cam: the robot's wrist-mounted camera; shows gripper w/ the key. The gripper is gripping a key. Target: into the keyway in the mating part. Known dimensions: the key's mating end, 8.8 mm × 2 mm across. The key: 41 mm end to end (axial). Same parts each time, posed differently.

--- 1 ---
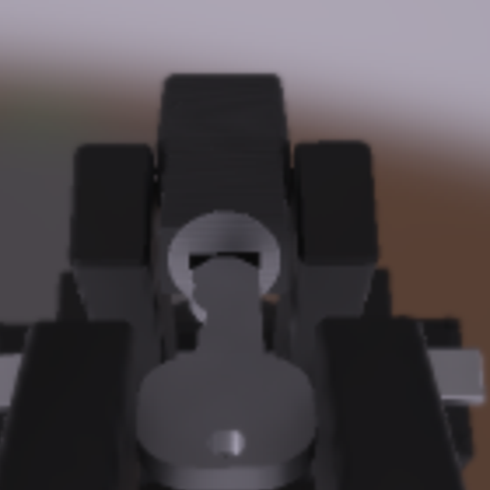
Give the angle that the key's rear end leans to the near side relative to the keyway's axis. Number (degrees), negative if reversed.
0
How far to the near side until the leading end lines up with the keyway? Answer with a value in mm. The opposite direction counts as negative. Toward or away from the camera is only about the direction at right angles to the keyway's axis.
0
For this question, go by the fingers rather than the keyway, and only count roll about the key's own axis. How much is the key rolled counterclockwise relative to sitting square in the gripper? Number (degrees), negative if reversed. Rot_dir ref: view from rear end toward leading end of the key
0
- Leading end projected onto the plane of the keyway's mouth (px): (224, 260)
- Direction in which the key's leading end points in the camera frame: [-0.02, -0.43, 0.90]
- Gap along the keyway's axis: 1 mm

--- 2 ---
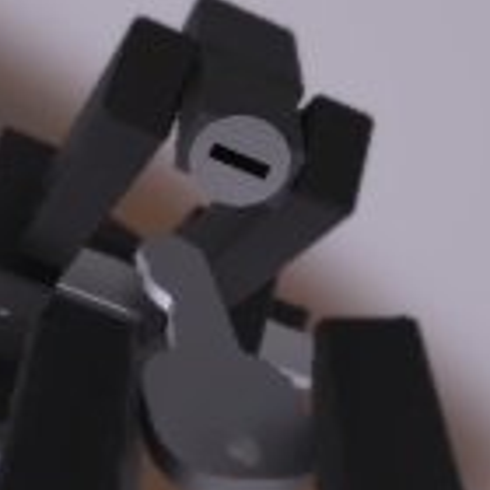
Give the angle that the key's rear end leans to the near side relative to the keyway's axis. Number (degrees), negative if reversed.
-9
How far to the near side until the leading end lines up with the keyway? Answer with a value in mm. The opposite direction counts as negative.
0
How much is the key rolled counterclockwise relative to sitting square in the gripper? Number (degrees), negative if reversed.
-20
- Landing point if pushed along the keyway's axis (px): (169, 159)
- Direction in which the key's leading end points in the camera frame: [-0.27, -0.55, 0.79]
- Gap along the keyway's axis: 23 mm

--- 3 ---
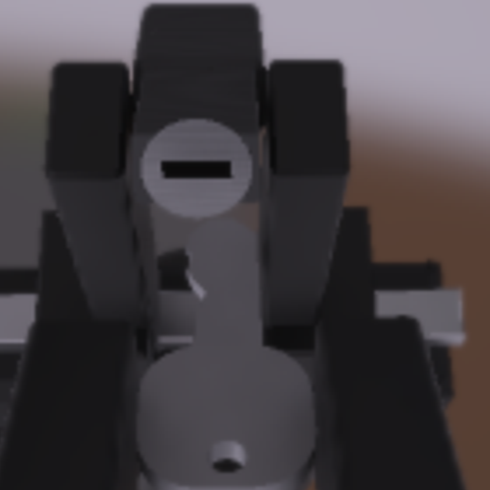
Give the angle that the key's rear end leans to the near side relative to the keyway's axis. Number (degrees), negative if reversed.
-13
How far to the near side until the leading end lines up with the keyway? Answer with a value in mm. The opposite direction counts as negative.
4
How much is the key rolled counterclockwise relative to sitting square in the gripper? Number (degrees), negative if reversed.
0
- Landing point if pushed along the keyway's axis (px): (220, 193)
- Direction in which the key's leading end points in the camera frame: [-0.03, -0.62, 0.79]
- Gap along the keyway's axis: 8 mm
